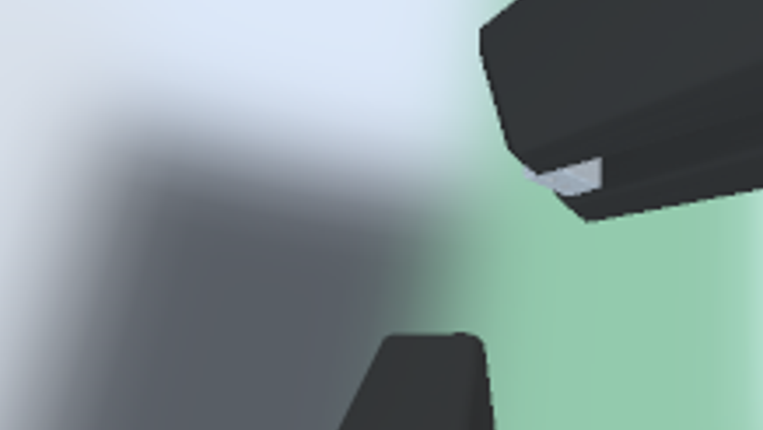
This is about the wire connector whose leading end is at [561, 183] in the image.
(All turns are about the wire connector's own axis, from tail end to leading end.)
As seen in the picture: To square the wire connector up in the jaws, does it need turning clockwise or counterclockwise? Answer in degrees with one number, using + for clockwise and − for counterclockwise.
21
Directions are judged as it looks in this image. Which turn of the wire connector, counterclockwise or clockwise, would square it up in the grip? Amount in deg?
clockwise, 21°
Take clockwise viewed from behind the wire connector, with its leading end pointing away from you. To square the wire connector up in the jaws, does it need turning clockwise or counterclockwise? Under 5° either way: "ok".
counterclockwise
